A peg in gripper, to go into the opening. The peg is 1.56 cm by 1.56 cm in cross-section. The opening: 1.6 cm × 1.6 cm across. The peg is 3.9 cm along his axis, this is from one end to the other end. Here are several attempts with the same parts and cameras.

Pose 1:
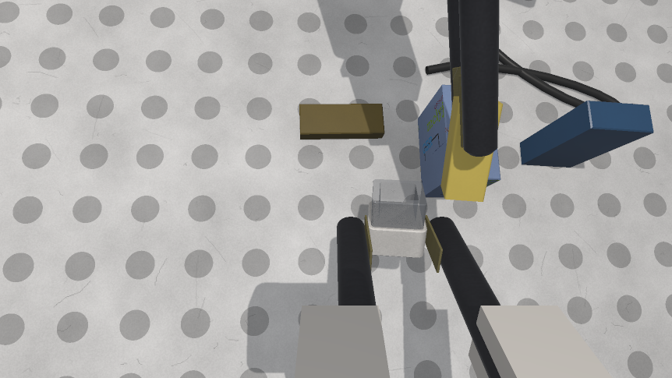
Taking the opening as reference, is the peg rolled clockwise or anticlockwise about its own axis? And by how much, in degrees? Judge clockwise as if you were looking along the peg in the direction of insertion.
clockwise, 3 degrees

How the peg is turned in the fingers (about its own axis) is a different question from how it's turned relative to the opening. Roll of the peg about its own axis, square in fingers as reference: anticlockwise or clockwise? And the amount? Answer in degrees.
0 degrees
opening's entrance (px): x=398, y=190
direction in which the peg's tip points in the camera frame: [-0.01, 0.91, 0.42]

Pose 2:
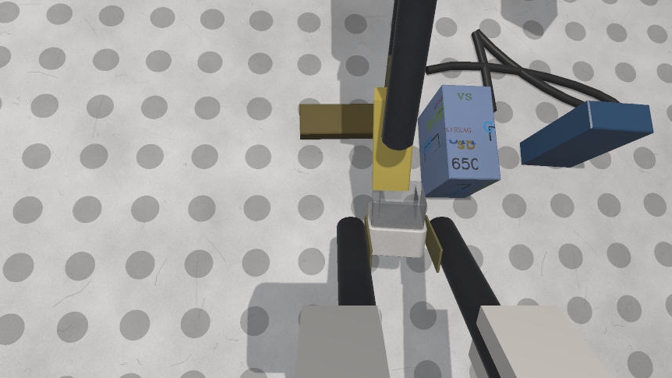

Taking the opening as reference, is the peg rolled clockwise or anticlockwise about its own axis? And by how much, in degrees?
clockwise, 1 degree

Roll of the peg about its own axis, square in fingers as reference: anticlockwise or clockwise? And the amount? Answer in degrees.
clockwise, 1 degree

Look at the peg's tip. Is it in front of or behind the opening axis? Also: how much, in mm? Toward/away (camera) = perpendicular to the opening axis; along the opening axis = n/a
behind, 2.2 mm
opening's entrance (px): x=398, y=190
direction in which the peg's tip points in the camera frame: [0.05, 0.84, 0.55]

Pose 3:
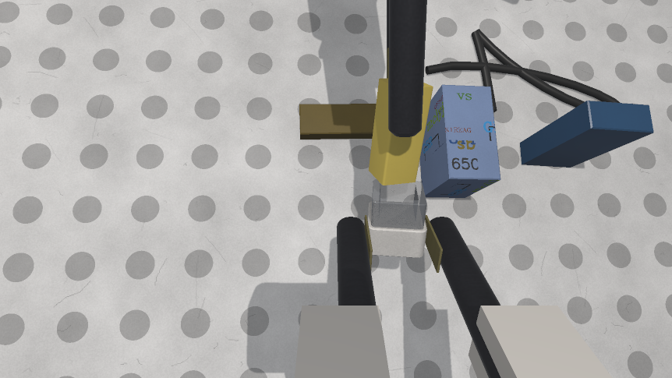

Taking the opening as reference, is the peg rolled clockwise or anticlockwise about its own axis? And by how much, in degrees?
anticlockwise, 24 degrees

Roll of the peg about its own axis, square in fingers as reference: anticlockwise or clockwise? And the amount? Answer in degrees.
anticlockwise, 25 degrees
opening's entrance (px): x=398, y=190
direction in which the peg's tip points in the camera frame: [-0.06, 0.87, 0.48]

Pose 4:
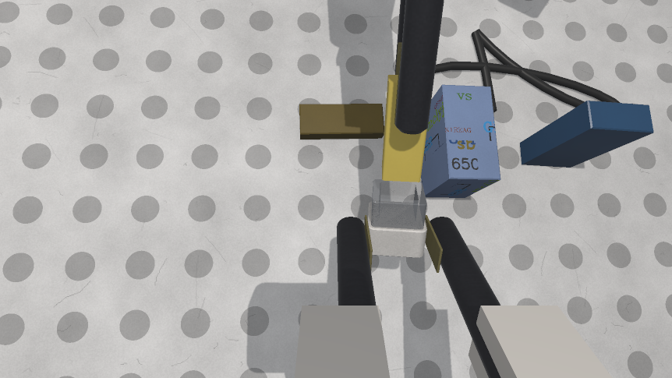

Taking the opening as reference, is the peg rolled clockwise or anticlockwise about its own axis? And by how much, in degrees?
0 degrees

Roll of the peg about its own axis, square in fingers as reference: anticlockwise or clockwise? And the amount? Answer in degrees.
0 degrees

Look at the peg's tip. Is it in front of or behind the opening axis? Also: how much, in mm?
0.0 mm
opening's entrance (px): x=398, y=190
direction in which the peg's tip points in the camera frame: [0.00, 0.88, 0.48]

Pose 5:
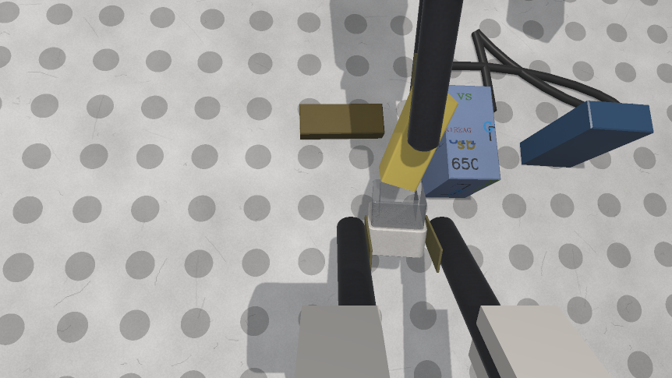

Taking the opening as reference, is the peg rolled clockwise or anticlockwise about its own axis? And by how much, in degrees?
anticlockwise, 4 degrees

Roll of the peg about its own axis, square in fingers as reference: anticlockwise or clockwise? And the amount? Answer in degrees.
anticlockwise, 6 degrees

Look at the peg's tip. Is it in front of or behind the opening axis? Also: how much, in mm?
behind, 1.7 mm
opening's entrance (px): x=398, y=190
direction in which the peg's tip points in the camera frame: [-0.30, 0.82, 0.48]
